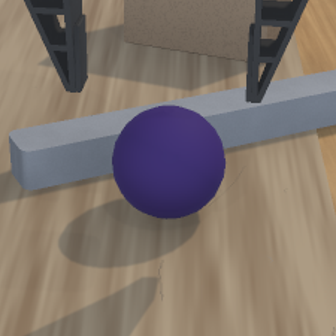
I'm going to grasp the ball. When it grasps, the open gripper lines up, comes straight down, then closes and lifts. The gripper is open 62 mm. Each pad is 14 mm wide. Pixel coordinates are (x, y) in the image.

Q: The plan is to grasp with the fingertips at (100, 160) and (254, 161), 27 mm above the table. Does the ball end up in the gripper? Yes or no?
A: Yes
